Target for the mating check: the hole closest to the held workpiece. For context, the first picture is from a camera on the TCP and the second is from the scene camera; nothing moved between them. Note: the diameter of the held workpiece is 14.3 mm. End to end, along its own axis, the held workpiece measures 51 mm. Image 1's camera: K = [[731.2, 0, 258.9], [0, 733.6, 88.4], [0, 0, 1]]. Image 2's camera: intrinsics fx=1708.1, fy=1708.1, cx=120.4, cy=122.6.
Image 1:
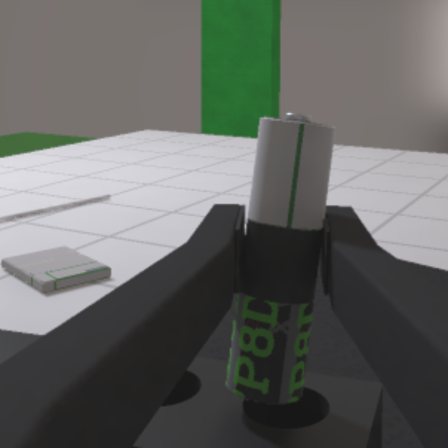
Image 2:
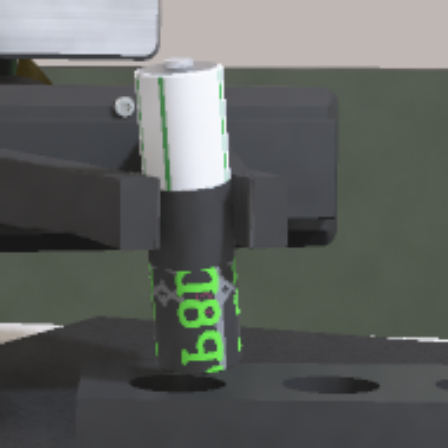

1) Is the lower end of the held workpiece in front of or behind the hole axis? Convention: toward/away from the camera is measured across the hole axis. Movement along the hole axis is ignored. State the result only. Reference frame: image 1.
In front

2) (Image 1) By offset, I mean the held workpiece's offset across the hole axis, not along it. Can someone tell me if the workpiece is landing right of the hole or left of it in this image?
It's landing left of it.

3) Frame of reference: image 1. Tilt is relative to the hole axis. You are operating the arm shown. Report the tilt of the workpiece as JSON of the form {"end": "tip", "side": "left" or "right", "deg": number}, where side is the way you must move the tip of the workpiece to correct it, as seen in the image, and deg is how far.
{"end": "tip", "side": "right", "deg": 7}

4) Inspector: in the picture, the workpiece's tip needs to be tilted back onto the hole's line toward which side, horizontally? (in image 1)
Right

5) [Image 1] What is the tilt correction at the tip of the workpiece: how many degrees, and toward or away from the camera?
7° away from the camera

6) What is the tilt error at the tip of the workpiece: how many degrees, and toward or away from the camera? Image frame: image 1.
7° toward the camera

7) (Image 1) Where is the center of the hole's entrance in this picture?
(286, 405)

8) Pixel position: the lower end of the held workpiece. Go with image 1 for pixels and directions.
(263, 390)

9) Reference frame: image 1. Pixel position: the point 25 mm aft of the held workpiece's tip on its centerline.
(281, 254)

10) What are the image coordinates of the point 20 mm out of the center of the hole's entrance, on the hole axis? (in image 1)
(287, 300)

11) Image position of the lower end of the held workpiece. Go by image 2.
(199, 361)

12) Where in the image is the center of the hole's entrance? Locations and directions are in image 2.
(177, 383)

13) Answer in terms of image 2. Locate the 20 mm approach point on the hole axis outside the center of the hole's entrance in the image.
(178, 263)

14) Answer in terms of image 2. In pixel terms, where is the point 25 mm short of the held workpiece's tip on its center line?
(189, 216)

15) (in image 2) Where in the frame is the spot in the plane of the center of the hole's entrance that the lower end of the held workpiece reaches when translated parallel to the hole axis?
(199, 381)

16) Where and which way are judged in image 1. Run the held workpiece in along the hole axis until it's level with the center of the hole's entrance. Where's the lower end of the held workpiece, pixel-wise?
(263, 407)
